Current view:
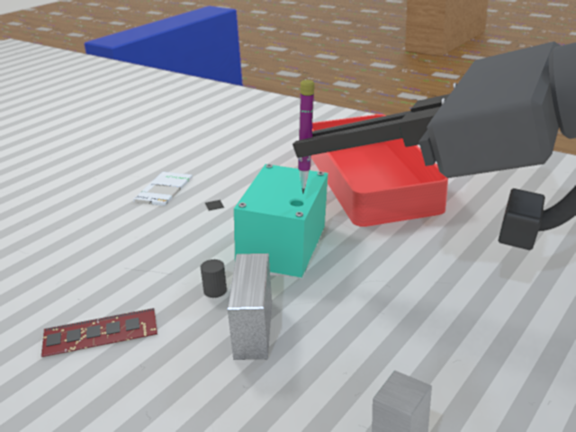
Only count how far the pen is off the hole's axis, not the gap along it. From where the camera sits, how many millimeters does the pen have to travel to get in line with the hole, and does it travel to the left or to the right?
5 mm, to the left
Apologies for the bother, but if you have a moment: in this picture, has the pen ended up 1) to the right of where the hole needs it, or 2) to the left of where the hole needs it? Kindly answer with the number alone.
1
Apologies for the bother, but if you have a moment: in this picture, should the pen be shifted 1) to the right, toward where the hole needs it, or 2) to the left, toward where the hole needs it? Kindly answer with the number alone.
2
